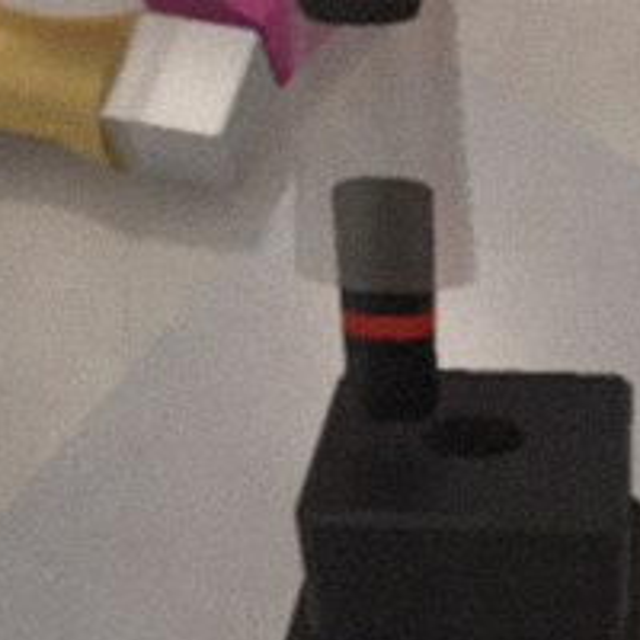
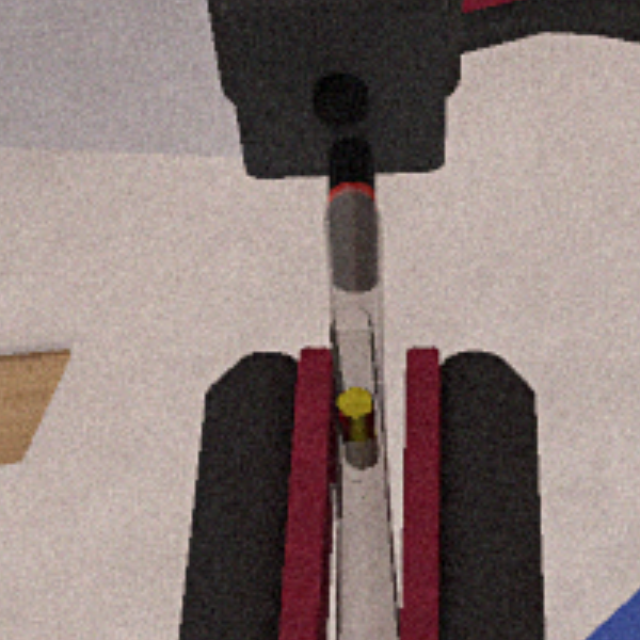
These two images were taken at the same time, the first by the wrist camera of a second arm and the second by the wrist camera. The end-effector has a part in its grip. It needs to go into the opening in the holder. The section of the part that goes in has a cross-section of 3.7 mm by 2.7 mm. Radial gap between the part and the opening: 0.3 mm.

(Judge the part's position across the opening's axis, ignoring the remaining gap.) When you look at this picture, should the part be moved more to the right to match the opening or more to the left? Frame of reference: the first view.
right
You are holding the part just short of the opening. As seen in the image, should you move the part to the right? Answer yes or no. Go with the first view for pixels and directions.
Yes
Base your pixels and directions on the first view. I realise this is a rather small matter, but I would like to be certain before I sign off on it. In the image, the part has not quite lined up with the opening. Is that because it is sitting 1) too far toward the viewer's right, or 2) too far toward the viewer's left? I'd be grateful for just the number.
2
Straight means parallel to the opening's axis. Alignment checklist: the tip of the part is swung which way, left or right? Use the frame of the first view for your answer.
left
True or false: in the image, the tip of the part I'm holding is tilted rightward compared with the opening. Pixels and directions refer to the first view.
False
